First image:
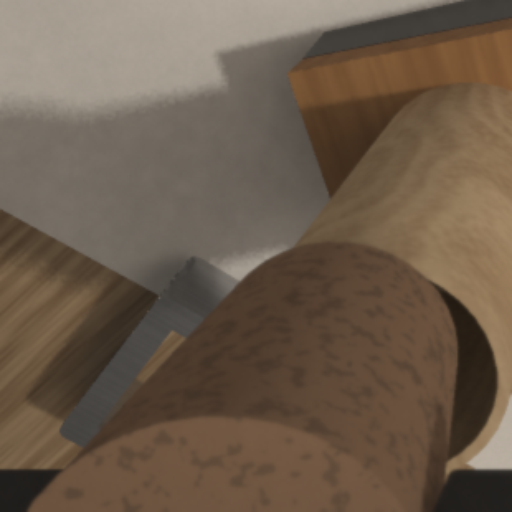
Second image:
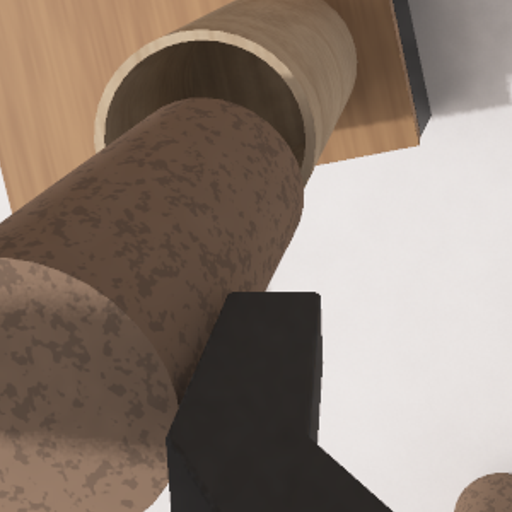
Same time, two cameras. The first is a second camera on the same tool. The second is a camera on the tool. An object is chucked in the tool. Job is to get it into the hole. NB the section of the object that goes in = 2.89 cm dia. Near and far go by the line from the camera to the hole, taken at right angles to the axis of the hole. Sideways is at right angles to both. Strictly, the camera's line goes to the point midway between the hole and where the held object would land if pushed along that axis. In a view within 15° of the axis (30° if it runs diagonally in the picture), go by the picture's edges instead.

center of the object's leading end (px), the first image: (336, 355)
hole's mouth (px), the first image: (372, 373)
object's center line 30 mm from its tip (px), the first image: (267, 503)
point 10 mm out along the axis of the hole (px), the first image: (345, 426)
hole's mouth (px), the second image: (204, 139)
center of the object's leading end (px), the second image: (212, 186)
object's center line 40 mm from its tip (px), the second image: (50, 375)
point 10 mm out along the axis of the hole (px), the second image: (184, 160)
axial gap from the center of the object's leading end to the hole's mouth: 4.5 mm
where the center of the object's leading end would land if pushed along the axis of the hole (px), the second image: (221, 176)
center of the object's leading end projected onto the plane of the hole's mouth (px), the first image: (348, 333)

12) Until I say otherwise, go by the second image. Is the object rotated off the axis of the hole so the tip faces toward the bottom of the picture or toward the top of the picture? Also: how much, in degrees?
up, 8°

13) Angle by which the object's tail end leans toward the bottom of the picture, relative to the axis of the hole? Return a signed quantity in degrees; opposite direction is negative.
+8

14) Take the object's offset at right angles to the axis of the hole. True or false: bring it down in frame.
False

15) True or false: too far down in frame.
True

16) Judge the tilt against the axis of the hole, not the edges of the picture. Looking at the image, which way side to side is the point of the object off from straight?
Right

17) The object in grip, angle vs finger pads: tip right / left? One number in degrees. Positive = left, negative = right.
-8
